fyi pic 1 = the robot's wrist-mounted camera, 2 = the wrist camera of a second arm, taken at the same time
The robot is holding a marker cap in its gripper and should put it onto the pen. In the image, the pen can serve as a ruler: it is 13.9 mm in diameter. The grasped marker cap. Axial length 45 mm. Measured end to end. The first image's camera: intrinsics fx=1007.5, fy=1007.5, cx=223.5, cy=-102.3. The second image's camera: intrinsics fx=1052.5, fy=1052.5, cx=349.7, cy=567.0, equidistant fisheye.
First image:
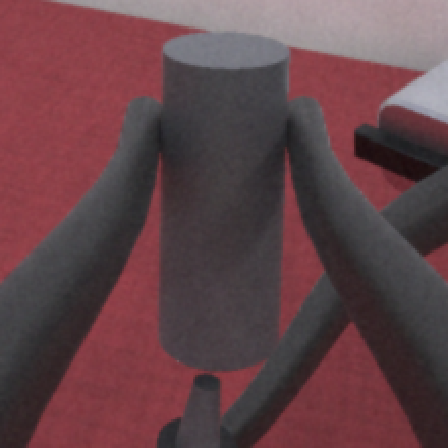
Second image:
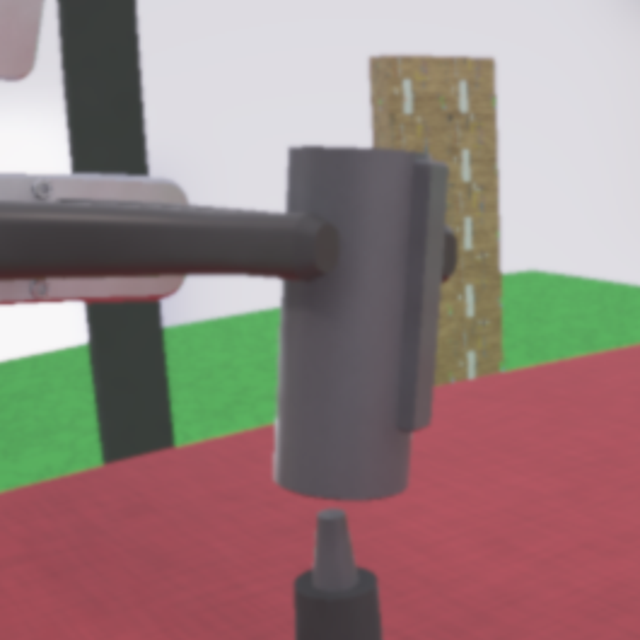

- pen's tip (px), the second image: (331,513)
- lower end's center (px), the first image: (218,335)
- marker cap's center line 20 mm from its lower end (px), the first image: (221,212)
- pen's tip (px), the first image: (207,382)
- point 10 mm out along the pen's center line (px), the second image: (327,446)

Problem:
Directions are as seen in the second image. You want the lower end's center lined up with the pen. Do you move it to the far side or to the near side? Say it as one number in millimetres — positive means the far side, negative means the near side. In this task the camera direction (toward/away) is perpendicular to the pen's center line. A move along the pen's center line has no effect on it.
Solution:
3
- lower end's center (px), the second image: (341,482)
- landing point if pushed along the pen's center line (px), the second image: (343,520)
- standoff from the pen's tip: 6 mm
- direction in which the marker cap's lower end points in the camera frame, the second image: [-0.05, 0.94, 0.34]
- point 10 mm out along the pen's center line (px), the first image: (217,322)

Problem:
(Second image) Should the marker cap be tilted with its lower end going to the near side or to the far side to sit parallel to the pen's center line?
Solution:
far side

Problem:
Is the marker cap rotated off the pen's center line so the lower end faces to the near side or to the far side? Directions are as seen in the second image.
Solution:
near side

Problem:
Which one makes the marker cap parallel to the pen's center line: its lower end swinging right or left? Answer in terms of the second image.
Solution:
right
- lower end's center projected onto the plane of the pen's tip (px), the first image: (213,368)

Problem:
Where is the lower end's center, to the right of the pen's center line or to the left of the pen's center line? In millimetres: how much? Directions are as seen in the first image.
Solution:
1 mm right

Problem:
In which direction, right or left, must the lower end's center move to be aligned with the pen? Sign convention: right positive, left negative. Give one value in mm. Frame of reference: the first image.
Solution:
-1
